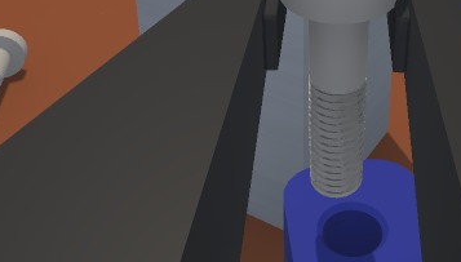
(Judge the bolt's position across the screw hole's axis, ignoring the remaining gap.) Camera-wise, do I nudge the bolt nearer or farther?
nearer

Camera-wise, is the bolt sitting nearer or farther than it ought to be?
farther

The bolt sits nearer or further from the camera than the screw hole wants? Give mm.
Further, 2.0 mm.

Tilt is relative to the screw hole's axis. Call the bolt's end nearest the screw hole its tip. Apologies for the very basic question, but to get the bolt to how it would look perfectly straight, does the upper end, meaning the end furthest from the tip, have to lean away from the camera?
Yes

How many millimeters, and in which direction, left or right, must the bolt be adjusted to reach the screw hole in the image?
3.4 mm, right

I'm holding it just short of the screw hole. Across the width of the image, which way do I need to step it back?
To the right.
